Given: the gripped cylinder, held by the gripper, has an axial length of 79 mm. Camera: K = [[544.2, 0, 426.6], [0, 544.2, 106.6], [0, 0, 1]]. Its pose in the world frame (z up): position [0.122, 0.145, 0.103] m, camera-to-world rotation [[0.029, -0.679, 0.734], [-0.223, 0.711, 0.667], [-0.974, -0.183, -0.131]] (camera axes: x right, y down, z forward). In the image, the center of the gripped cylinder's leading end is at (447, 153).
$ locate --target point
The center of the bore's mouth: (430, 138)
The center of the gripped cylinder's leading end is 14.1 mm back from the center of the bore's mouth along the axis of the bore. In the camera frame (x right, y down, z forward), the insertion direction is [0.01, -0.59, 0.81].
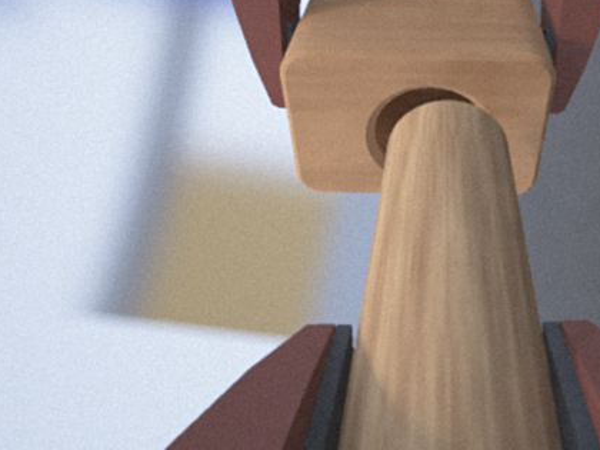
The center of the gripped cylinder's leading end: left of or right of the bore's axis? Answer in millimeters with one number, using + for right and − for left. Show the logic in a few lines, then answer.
Leading end at (447, 153), bore at (430, 138)
Gap along the axis ≈ 14.1 mm
Pushed straight in, it lands at (446, 112)
Its miss has a component of 16.4 px right
Scale that way ≈ 4.31 px/mm
Offset = 16.4 / 4.31 = 3.8 mm
Final answer: 3.8
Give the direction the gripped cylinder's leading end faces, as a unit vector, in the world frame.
[0.98, 0.21, -0.05]
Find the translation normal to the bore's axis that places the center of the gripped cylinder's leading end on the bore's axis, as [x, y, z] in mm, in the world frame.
[-1.0, 8.4, 1.8]
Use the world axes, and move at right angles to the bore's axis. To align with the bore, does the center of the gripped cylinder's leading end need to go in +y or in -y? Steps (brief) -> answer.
Move right ≈ -3.8 mm, along [0.02, -0.24, -0.97]
Move away from the camera ≈ 7.8 mm, along [-0.11, 0.96, -0.25]
y: -3.8 × -0.24 + 7.8 × 0.96 = 8.4 mm
Final answer: +y
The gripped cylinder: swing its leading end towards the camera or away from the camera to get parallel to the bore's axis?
Towards
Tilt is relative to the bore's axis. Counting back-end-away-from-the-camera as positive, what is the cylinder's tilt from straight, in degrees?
-6 degrees
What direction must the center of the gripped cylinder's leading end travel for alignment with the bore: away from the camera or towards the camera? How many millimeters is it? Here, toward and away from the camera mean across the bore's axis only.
7.8 mm away
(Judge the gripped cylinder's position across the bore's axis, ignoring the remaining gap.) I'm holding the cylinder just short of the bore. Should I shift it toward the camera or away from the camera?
I should shift it away from the camera.
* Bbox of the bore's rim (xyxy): [374, 92, 487, 179]
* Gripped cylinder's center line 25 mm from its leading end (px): (448, 238)
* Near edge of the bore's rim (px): (429, 92)
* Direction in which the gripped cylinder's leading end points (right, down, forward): [0.03, -0.50, 0.87]
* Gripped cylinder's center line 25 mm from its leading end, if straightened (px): (451, 250)
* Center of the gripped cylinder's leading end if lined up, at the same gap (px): (430, 180)
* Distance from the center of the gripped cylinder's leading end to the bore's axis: 8.7 mm
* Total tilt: 6°
